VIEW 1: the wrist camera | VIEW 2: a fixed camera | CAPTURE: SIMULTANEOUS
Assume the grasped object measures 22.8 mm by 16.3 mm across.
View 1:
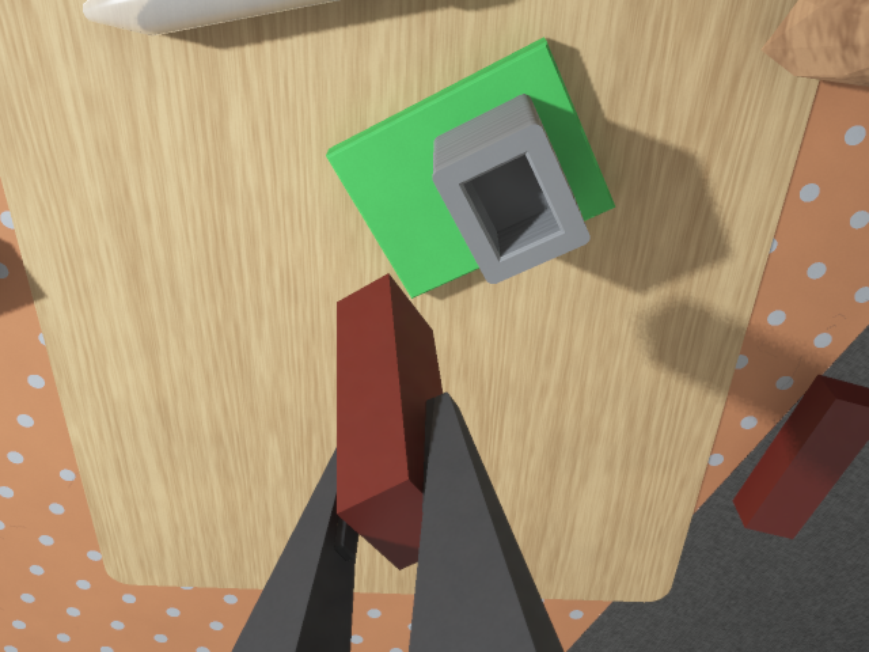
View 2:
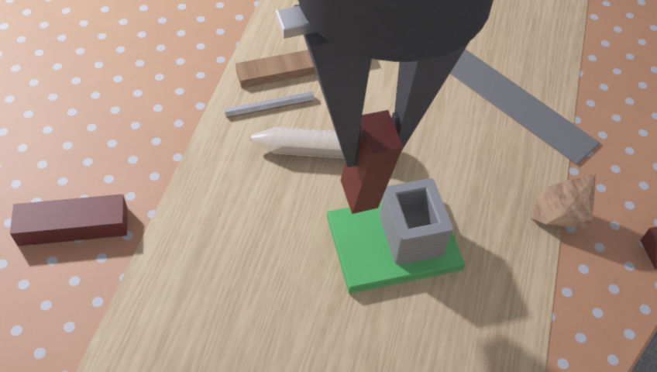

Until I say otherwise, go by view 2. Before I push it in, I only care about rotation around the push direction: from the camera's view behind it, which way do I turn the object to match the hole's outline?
Clockwise
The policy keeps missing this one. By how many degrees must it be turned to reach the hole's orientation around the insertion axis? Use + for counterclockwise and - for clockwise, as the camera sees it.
-4°
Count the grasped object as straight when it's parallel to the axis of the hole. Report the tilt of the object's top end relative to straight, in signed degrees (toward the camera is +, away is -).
+6°
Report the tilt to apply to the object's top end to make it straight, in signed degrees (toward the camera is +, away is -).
-6°
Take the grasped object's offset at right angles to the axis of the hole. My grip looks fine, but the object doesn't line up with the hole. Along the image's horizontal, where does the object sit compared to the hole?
To the left of it.
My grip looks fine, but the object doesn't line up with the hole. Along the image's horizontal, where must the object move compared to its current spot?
To the right of it.
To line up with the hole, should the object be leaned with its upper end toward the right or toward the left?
Its upper end should be leaned toward the left.
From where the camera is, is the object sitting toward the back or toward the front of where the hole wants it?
front
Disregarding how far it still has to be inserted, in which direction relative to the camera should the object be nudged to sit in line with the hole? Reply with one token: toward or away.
away
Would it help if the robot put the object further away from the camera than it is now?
Yes
